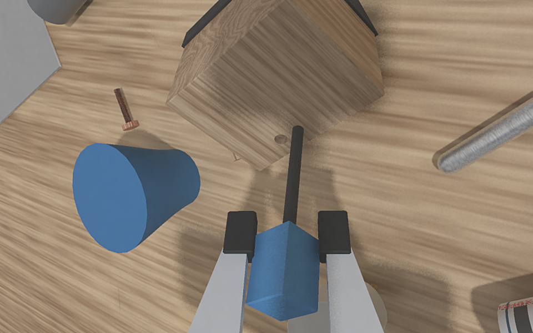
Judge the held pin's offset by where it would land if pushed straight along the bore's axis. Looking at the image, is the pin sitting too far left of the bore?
No
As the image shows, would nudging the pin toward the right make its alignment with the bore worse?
Yes
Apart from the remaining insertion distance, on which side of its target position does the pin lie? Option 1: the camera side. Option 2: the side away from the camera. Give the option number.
1
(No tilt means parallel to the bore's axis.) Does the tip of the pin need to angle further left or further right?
Further left
